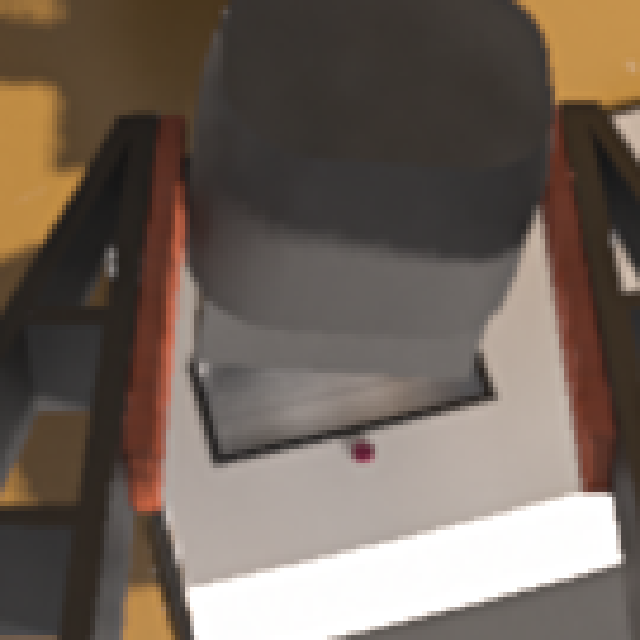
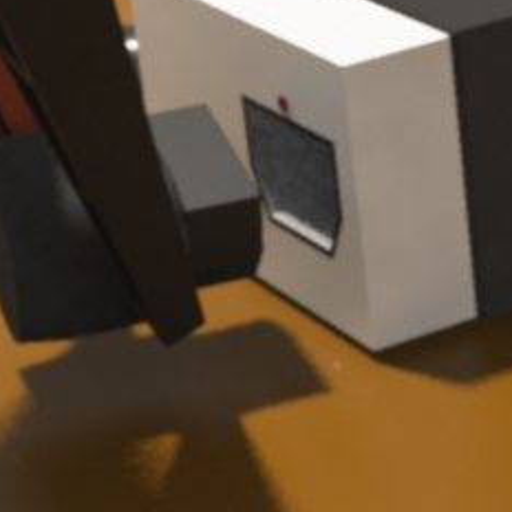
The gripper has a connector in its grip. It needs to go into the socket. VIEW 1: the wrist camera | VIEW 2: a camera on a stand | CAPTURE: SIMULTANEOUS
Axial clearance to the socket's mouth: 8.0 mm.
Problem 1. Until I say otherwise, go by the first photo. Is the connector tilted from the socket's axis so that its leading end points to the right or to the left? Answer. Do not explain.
left

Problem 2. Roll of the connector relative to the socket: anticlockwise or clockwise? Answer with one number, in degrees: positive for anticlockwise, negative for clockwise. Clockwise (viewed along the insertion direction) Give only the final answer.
-13.6

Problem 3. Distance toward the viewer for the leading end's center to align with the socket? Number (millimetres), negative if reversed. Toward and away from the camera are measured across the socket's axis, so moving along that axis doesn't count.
0

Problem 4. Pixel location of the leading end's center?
(330, 303)

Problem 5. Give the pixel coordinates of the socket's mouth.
(332, 354)

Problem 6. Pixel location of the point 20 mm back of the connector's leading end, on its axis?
(367, 151)

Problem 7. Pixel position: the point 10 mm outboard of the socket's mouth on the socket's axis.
(328, 289)

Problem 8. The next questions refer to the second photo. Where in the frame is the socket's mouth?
(293, 178)

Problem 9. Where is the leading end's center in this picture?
(235, 195)

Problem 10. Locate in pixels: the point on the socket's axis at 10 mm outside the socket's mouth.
(221, 200)

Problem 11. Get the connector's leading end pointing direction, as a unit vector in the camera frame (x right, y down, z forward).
[0.94, -0.19, 0.30]

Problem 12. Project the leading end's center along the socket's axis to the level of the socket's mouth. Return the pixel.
(293, 178)

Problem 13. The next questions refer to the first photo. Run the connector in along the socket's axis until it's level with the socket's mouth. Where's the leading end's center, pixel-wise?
(332, 354)

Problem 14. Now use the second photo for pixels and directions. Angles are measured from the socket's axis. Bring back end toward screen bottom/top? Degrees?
Toward screen bottom, 4.4°

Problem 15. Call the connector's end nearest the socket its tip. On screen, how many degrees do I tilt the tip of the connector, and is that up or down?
4.4°, up
